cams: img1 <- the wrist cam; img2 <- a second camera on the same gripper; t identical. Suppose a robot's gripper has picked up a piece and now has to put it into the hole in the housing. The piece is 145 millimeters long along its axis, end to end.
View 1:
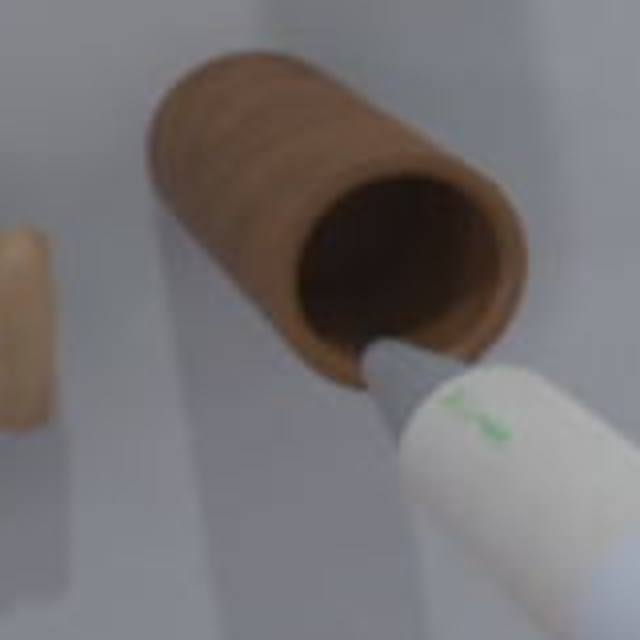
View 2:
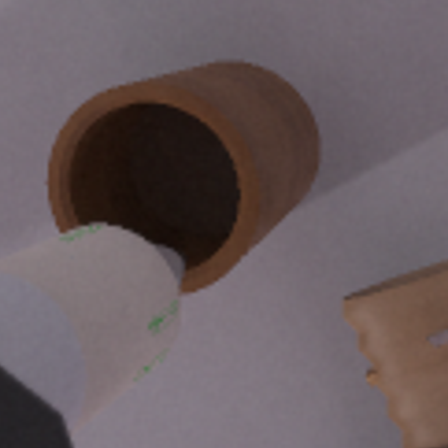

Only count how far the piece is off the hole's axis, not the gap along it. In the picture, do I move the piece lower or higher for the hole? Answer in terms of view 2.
Move it higher in the picture.
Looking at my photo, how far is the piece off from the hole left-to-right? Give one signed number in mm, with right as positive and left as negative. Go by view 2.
+6 mm
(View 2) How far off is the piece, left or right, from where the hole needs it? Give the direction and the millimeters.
6 mm right
